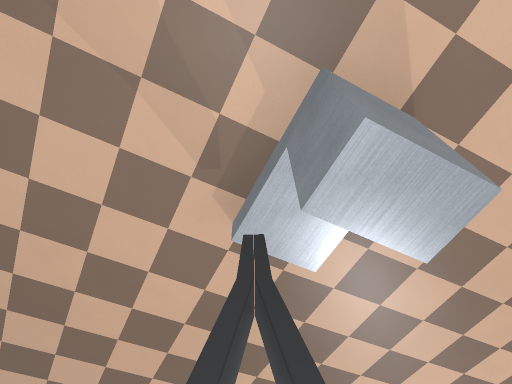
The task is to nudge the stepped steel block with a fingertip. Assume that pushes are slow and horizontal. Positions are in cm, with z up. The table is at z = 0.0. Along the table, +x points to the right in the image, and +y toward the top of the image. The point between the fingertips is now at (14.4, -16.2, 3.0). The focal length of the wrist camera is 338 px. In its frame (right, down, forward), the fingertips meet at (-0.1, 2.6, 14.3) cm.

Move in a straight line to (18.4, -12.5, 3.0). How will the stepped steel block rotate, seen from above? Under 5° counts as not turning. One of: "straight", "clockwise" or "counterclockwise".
straight

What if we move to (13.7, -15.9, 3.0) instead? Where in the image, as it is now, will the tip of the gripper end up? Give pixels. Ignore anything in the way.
(237, 250)

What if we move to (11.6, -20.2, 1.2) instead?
(201, 289)
